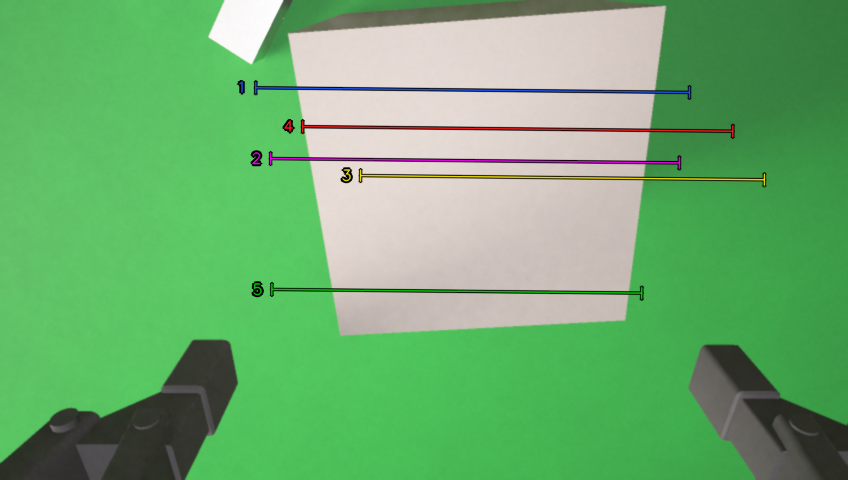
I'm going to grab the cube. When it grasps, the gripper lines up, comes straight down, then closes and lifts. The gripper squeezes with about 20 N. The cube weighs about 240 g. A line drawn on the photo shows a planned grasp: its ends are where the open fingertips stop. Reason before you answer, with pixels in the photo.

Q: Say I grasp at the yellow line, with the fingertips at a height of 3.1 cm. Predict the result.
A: Open fingertips: (360, 175) and (764, 179)
Way in: a finger hits the cube at (337, 256).
Answer: A finger hits the cube on the way in.
